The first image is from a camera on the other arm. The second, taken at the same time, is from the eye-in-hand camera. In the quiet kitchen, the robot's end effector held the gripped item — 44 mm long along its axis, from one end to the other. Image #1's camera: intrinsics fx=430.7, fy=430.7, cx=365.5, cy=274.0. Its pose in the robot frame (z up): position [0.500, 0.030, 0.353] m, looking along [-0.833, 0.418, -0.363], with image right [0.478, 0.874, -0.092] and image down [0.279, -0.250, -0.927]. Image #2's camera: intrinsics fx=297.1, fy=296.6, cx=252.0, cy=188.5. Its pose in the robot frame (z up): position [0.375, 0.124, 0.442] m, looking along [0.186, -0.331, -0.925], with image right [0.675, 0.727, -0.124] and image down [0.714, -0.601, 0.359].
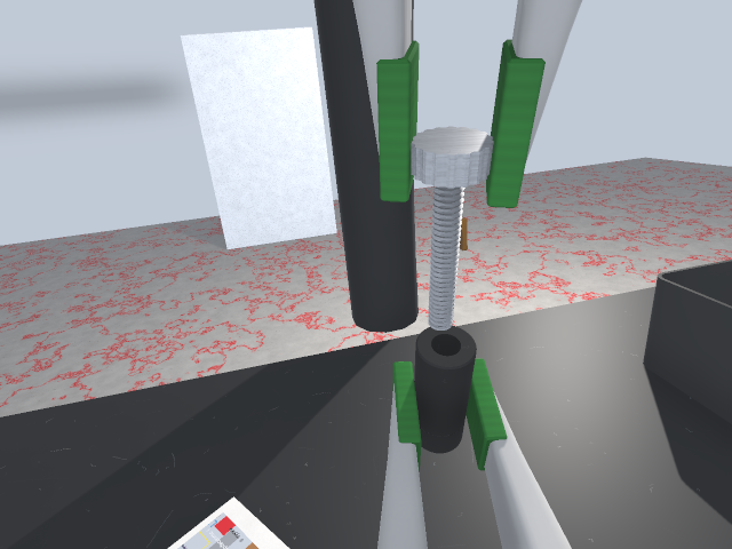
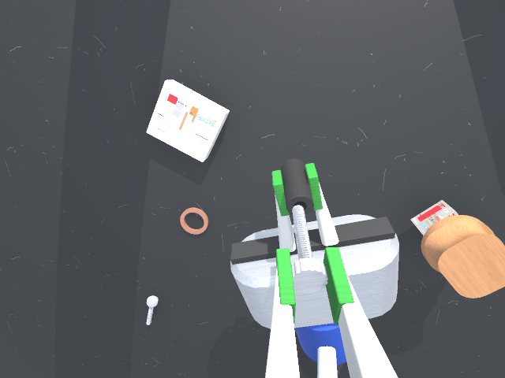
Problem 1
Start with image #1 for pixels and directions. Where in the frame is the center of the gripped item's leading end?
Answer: [440, 322]
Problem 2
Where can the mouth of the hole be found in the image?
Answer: [446, 344]
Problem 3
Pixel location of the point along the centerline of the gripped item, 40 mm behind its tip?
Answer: [450, 161]
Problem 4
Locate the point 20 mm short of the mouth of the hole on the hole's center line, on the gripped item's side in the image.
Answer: [452, 279]
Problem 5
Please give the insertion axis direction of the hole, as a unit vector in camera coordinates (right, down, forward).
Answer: [0.05, 0.78, 0.62]
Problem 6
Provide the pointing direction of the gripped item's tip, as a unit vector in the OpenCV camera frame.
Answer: [0.06, 0.80, 0.59]
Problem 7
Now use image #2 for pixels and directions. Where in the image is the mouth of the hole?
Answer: [300, 206]
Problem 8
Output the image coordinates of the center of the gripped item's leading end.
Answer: [297, 209]
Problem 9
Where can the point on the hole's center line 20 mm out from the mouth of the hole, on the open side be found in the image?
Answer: [305, 234]
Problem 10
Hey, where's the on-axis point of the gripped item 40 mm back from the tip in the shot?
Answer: [307, 273]
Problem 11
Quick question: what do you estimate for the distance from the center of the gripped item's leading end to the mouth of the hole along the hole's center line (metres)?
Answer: 0.0048 m
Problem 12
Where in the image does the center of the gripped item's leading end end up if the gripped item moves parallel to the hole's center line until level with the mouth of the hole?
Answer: [296, 203]
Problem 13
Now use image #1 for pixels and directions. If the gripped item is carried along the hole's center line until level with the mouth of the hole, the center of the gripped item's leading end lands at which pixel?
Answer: [439, 336]
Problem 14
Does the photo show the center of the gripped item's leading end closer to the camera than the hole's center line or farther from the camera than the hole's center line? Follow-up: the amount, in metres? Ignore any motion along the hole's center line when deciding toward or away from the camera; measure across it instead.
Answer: Farther, 0.0023 m
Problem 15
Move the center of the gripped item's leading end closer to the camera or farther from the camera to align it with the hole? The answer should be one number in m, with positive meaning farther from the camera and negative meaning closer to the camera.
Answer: -0.0023
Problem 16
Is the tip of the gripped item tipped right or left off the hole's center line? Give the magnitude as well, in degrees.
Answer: Right, 1 degree
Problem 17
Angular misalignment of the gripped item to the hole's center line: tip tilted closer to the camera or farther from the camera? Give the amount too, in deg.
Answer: Closer, 1 degree
